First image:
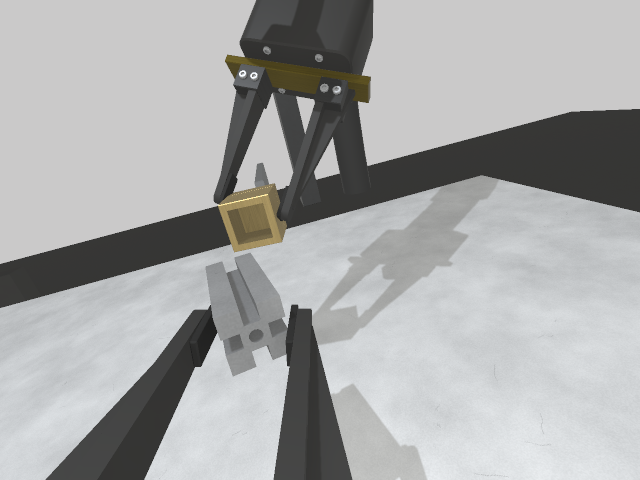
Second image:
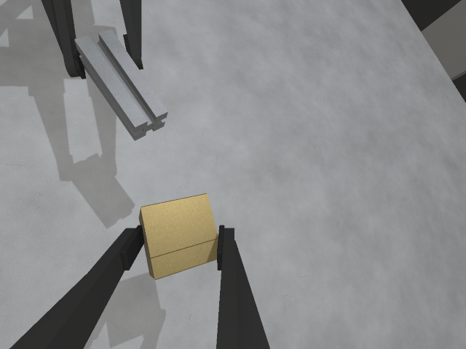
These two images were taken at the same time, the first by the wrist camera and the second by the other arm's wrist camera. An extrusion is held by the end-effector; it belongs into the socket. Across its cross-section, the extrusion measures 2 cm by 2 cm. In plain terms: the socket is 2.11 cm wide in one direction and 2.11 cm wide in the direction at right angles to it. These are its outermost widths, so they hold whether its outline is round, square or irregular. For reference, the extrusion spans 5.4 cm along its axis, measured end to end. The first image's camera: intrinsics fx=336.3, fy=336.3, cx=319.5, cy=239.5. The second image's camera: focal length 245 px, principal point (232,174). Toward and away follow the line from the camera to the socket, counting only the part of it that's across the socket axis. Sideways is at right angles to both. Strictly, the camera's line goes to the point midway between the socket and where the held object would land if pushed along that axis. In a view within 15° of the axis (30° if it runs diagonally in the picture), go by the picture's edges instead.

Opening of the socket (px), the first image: (250,224)
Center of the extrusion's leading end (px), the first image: (234,279)
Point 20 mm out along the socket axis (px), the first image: (242,236)
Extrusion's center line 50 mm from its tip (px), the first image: (253,329)
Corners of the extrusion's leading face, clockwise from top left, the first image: (205,266), (250,252), (261,292), (218,307)
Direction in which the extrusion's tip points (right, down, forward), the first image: [-0.35, -0.20, 0.91]
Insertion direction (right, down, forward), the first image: [0.01, -0.37, 0.93]
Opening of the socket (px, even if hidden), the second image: (170,205)
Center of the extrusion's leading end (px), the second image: (150,126)
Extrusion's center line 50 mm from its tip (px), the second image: (100,53)
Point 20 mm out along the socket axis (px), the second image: (162,167)
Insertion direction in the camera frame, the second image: [0.27, 0.94, -0.21]
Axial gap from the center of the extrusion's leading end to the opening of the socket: 4.84 cm
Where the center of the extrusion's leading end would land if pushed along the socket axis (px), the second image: (168,209)
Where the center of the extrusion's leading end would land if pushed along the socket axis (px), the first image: (254,240)

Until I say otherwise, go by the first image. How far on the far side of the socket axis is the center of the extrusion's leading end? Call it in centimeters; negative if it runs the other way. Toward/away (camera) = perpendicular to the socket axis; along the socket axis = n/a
0.74

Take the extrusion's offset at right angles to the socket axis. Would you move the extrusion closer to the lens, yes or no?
Yes

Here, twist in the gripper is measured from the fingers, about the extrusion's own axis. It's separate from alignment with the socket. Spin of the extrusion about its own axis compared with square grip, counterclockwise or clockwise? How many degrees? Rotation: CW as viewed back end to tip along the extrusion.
Counterclockwise, 12°

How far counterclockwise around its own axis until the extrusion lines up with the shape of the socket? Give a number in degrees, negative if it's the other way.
2

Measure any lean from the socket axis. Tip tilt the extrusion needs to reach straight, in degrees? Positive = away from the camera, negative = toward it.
-19°

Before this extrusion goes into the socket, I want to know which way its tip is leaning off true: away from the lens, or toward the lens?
Away from the lens

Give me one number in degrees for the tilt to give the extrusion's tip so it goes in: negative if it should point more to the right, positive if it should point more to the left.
-13°

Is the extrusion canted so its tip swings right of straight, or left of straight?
Left

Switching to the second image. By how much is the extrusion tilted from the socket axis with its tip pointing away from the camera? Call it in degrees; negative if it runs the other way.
8

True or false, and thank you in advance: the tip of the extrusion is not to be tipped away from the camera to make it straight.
True

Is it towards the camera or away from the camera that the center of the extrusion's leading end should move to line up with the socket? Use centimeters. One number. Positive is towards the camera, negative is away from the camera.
0.98

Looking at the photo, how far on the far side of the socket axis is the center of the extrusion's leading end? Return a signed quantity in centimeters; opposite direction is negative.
0.98
